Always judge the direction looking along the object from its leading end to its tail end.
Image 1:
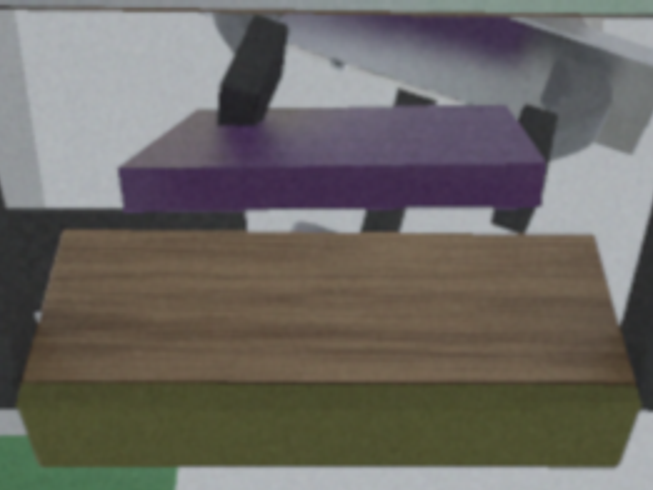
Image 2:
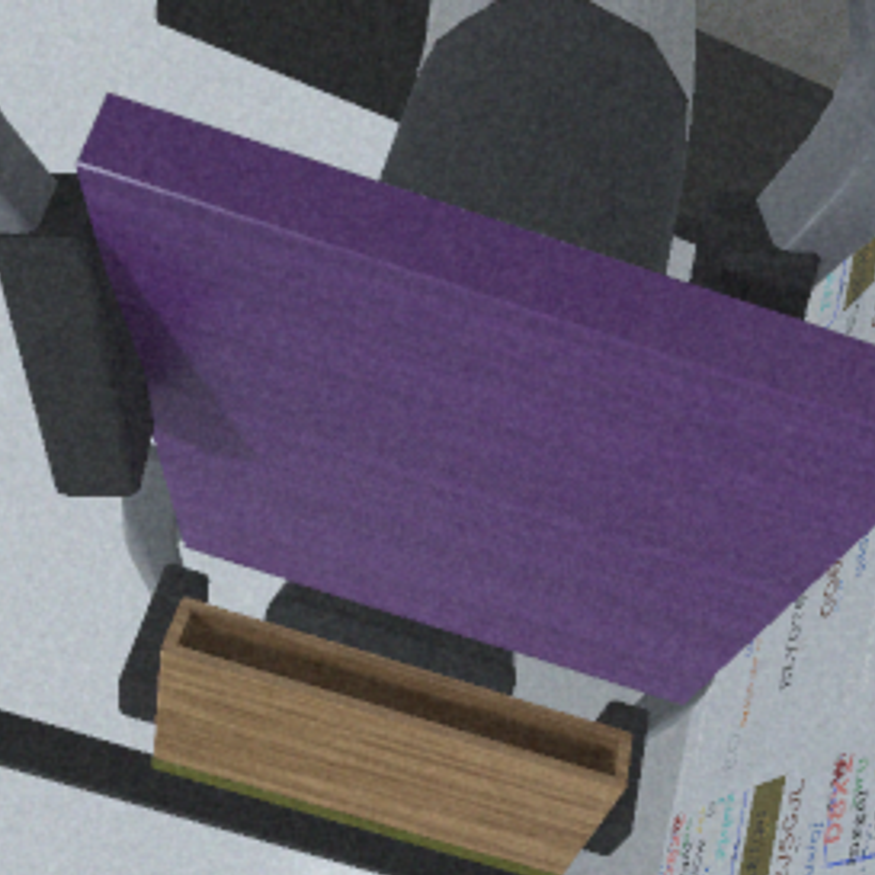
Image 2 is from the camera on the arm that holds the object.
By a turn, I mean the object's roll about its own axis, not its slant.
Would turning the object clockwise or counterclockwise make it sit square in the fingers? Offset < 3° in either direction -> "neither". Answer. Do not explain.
clockwise

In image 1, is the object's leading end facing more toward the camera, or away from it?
toward

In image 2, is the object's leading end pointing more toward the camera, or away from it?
away

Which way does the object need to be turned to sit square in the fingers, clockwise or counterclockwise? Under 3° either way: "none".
clockwise
